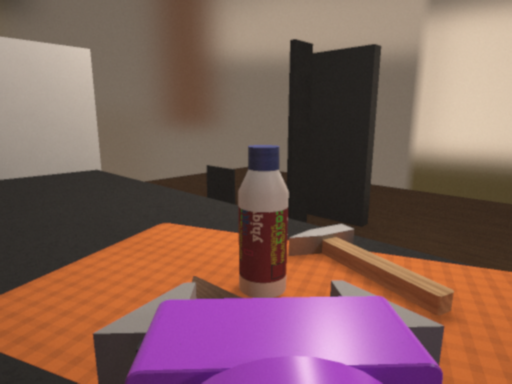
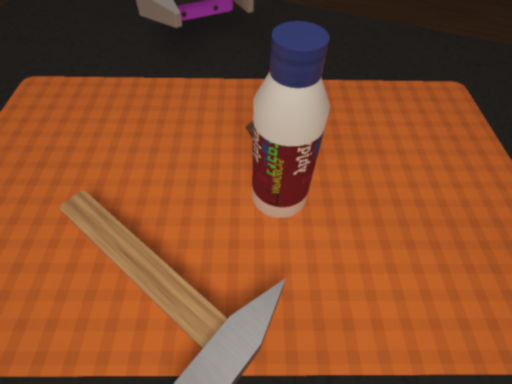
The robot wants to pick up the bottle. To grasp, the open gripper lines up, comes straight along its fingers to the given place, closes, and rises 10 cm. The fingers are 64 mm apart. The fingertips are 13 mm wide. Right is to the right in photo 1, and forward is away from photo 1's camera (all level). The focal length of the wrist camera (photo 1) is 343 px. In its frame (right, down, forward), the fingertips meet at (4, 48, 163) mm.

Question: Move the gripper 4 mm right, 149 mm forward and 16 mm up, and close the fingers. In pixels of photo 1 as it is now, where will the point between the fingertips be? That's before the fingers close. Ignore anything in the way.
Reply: (264, 192)

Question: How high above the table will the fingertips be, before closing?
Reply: 94 mm

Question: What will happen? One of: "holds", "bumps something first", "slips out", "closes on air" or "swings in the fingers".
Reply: holds
